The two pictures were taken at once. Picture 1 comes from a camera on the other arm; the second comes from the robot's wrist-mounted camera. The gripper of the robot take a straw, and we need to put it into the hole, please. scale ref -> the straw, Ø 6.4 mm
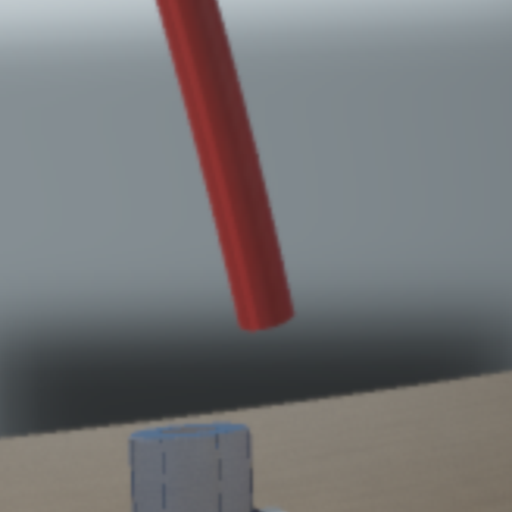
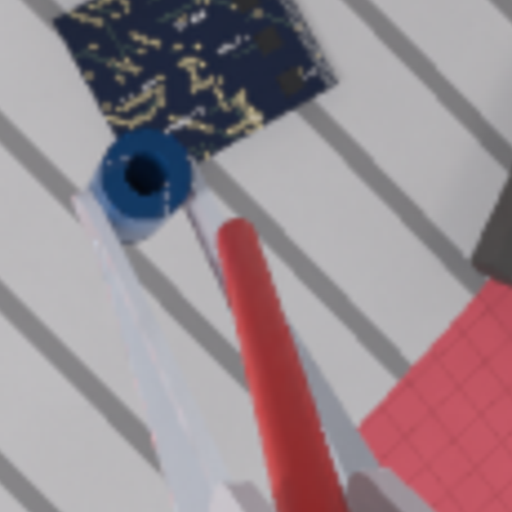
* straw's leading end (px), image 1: (266, 319)
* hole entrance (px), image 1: (189, 430)
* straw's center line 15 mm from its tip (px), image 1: (236, 188)
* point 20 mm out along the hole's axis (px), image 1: (178, 265)
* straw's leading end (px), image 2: (236, 238)
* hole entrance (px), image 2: (146, 173)
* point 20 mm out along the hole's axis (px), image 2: (162, 153)
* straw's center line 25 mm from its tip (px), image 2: (247, 276)
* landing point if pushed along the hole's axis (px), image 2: (223, 248)
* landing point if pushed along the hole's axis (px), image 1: (273, 437)

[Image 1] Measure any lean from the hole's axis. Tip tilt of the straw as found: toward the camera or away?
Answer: As found, the tip is tilted 17° away from the camera.

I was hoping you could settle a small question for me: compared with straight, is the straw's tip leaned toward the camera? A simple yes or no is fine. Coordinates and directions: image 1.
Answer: No

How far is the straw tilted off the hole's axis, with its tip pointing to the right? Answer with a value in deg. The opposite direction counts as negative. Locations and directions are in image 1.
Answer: +9

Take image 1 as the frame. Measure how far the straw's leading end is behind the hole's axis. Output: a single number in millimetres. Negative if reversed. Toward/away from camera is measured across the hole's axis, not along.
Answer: -14

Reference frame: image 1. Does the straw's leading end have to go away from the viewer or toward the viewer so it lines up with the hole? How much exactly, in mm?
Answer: 14 mm away

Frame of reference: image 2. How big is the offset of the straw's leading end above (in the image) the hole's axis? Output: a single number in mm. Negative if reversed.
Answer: -12

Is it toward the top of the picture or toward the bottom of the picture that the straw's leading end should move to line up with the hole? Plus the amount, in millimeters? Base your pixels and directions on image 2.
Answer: 12 mm up

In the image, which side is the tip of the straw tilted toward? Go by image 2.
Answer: Right

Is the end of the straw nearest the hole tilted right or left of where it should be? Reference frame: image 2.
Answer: right

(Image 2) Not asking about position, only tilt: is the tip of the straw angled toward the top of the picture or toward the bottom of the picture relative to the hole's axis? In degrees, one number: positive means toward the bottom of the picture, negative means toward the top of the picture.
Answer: -18

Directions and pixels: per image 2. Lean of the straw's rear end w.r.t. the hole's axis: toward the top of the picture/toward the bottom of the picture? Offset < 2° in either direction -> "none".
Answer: down
